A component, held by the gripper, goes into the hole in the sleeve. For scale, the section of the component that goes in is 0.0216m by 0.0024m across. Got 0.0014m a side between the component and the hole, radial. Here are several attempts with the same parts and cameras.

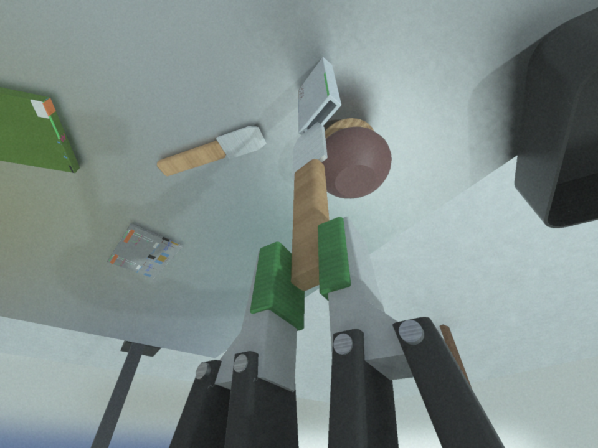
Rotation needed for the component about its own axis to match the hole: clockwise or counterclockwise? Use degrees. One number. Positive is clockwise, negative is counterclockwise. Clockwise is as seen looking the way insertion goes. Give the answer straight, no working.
-9.8
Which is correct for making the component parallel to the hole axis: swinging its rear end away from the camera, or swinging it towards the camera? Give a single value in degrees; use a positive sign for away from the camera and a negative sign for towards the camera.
0.4
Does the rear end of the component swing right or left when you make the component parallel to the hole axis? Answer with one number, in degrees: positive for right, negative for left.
0.5
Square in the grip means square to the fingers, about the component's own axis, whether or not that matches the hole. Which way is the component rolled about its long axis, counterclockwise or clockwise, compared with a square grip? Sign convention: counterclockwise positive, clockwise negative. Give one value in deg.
10.7
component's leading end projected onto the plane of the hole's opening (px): [307, 129]
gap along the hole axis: 1 mm

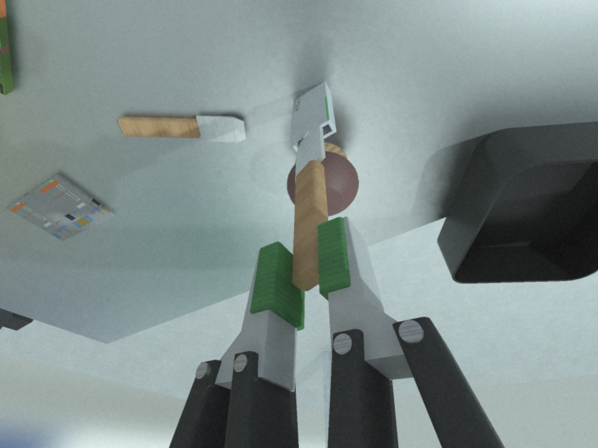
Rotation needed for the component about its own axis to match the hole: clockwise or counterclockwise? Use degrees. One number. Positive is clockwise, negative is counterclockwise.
21.0
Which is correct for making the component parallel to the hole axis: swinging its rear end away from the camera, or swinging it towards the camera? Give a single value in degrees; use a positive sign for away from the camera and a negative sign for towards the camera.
0.2
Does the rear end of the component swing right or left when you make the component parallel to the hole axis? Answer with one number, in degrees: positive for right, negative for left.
-0.4
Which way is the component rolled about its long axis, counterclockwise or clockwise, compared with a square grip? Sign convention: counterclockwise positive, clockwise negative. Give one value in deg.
21.0
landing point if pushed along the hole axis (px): [308, 132]
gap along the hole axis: 2 mm

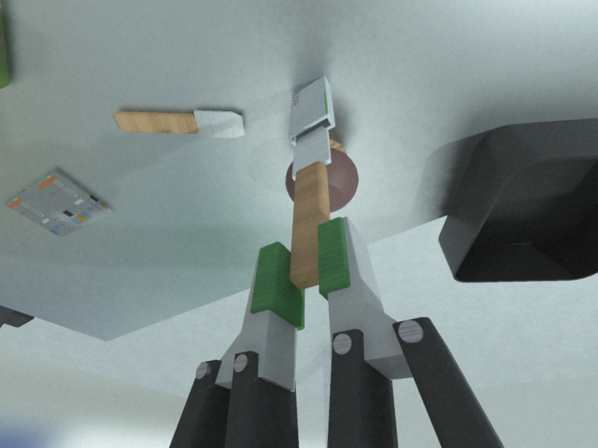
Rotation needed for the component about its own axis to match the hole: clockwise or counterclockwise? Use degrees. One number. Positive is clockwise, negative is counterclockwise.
0.0
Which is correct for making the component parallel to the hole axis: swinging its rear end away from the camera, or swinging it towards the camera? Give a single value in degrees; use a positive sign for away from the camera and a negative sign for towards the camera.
0.0
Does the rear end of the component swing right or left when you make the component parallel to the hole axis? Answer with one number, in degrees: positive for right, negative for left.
0.0
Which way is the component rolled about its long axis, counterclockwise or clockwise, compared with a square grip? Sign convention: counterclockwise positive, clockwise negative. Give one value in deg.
0.0
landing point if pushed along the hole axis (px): [311, 131]
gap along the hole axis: 1 mm

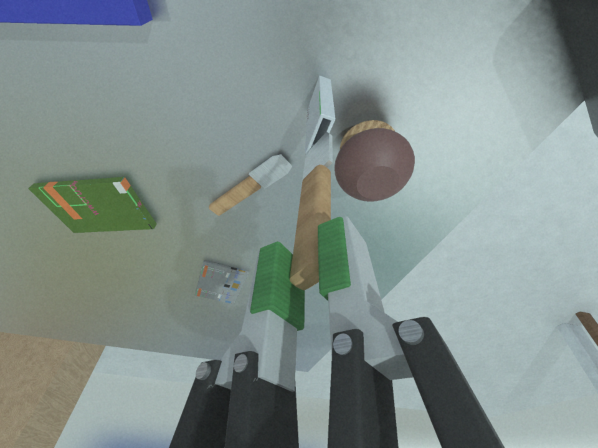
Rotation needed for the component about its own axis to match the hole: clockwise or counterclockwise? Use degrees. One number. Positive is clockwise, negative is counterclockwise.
-20.1
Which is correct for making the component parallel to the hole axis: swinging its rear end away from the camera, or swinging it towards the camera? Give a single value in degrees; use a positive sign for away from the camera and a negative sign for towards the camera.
3.5
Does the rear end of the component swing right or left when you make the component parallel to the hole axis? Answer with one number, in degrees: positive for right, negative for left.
2.4
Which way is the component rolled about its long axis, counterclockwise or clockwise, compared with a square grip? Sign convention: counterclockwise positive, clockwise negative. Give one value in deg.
19.7
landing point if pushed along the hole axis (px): [318, 140]
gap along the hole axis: 1 mm

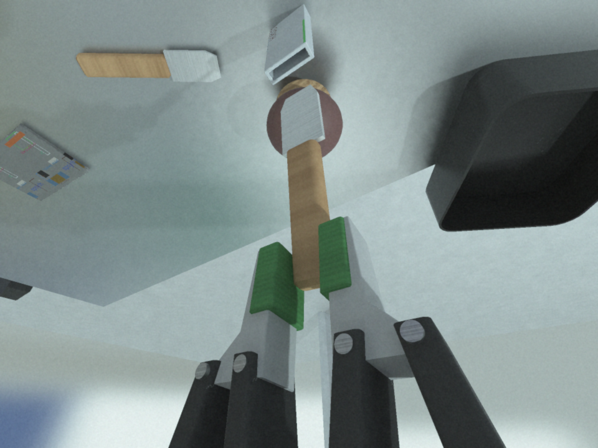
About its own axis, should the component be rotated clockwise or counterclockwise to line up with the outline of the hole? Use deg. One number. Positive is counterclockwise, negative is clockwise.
0.0
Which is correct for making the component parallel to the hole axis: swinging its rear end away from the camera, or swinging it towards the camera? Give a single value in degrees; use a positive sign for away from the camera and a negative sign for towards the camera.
-9.2
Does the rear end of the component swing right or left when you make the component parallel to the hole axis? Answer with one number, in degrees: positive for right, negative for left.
-3.2
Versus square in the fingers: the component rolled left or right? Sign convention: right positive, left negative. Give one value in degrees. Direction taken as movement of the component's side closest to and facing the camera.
-0.6
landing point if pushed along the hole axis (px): [298, 73]
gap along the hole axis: 22 mm

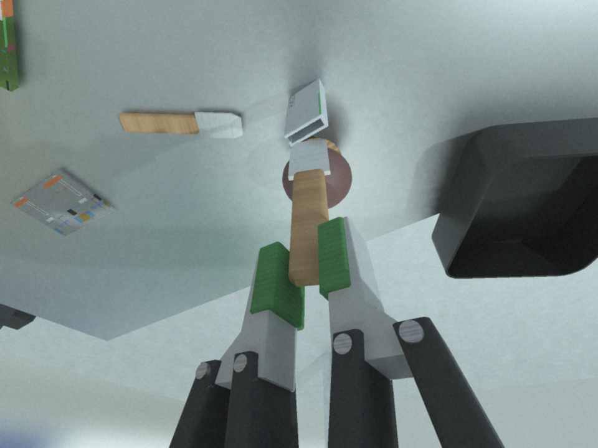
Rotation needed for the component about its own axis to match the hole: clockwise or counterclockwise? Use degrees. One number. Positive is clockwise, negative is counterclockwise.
-21.9
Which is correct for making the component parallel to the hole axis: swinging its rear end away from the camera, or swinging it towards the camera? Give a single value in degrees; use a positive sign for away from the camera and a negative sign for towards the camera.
2.9
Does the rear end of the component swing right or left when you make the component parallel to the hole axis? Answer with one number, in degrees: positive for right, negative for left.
-0.7
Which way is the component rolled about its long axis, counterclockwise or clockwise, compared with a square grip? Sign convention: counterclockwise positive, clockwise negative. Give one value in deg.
-21.8
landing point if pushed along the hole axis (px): [308, 132]
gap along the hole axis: 11 mm
